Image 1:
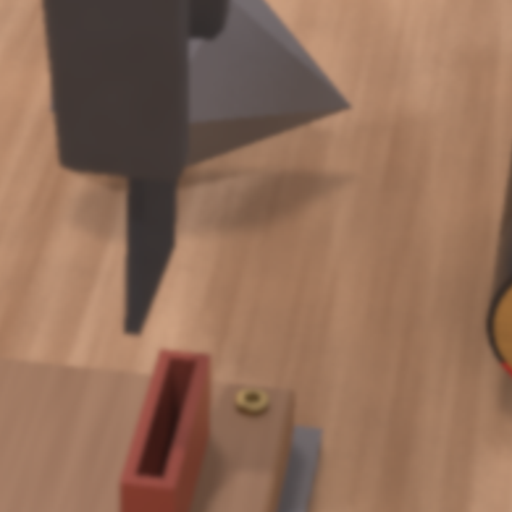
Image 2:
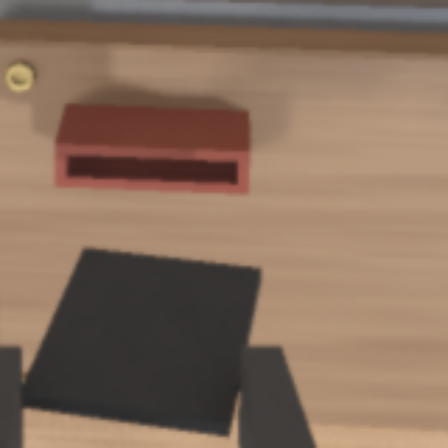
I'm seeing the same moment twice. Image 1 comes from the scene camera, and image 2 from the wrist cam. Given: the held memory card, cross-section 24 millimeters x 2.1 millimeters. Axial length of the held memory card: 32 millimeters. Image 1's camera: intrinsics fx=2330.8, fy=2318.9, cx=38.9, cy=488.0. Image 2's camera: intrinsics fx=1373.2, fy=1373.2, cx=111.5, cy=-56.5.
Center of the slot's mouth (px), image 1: [166, 416]
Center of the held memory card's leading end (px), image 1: [150, 290]
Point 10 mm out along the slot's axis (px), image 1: [167, 355]
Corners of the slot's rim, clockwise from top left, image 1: [169, 357], [197, 360], [163, 479], [134, 475]
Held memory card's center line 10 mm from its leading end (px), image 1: [152, 217]
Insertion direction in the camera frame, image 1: [0.03, 0.76, 0.65]
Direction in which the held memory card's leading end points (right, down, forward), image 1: [0.00, 0.84, 0.55]
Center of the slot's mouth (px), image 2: [151, 169]
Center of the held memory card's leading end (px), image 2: [171, 263]
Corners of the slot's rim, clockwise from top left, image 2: [65, 154], [238, 161], [237, 184], [65, 177]
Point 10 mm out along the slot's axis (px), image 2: [147, 203]
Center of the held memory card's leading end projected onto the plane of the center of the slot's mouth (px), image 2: [178, 178]
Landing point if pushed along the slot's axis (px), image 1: [150, 434]
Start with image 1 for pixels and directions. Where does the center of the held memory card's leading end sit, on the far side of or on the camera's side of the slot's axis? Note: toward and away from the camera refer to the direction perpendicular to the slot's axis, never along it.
Camera's side
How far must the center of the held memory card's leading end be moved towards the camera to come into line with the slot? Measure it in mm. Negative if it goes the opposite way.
-4
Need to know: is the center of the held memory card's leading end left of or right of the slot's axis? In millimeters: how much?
Left, 2 mm
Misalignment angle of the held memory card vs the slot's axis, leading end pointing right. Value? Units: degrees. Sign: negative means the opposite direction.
-1
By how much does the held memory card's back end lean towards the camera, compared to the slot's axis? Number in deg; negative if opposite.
-7
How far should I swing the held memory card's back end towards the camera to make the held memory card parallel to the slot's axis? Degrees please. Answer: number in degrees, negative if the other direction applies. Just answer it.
7
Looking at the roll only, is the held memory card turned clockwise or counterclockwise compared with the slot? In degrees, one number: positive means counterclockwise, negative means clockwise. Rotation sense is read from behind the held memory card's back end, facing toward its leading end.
0
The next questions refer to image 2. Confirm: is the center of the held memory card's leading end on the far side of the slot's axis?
Yes
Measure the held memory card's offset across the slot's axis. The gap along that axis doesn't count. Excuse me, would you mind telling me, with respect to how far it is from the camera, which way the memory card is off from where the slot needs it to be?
Too far from the camera
